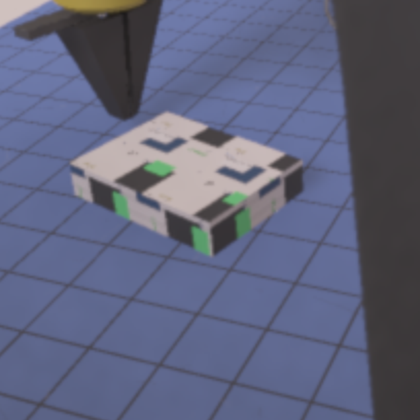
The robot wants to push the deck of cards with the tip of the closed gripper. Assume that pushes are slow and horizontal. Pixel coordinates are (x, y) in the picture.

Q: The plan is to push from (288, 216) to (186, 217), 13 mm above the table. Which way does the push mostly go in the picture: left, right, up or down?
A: left

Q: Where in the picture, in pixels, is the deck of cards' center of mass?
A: (187, 177)

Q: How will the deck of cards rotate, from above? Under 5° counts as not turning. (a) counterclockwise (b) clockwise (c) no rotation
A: b
